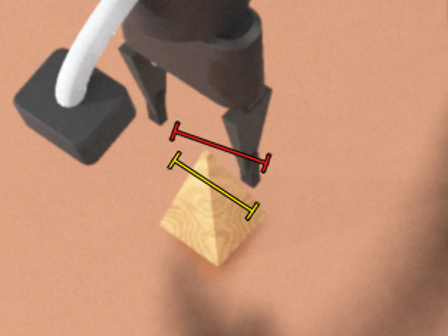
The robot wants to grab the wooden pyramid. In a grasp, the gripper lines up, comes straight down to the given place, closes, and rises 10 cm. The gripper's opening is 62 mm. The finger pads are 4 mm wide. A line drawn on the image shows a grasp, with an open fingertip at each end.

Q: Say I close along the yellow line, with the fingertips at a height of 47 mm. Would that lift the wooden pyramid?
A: Yes
